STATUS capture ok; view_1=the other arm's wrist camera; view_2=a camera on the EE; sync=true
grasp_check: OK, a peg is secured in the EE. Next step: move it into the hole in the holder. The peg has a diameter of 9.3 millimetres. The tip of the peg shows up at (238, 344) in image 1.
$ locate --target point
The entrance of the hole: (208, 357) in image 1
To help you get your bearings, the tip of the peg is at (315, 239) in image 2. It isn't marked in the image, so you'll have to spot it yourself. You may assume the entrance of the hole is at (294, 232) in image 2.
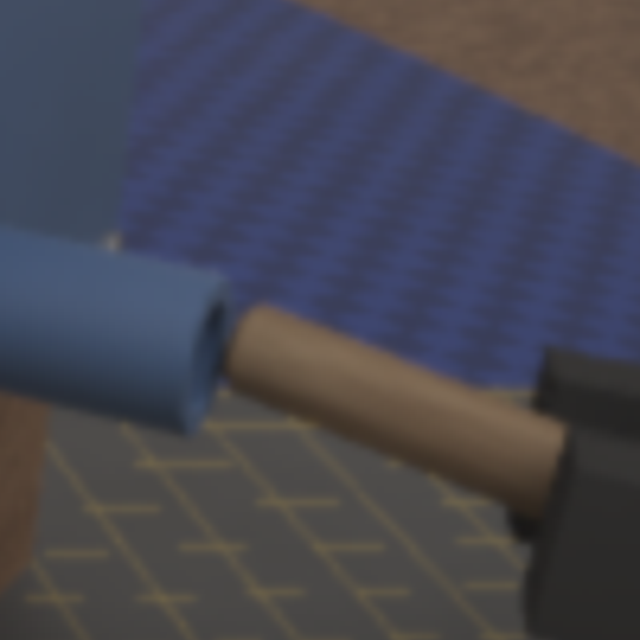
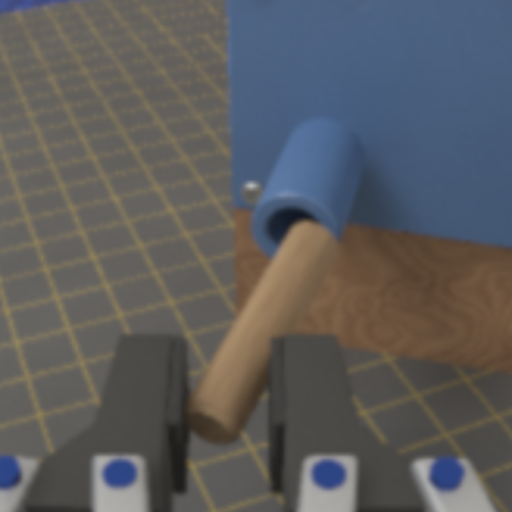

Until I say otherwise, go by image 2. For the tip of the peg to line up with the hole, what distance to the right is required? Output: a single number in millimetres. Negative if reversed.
-4
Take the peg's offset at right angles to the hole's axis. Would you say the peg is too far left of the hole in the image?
No
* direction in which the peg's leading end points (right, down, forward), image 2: [0.40, -0.65, 0.65]
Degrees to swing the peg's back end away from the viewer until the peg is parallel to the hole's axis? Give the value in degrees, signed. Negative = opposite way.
-8
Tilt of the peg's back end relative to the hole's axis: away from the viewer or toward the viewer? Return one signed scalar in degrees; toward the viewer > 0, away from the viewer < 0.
-8
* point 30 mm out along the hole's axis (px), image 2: (250, 340)
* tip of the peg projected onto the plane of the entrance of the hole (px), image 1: (221, 340)
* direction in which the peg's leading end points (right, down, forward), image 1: [-0.80, -0.39, 0.46]
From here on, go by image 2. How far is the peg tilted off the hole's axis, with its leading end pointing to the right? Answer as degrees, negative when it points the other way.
6
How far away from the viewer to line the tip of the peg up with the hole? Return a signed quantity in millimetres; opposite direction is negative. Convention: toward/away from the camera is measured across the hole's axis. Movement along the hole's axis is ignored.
2
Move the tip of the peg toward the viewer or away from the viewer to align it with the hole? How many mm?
away, 2 mm
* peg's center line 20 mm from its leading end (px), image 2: (272, 315)
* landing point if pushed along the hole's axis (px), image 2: (317, 233)
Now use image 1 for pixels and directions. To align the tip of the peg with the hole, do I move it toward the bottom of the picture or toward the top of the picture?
down
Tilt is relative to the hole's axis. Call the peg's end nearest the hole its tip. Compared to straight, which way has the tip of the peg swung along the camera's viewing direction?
Away from the camera
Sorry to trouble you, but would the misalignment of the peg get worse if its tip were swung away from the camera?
Yes
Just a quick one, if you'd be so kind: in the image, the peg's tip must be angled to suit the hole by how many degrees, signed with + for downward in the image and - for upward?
+9°
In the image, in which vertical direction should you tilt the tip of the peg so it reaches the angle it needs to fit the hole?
Down
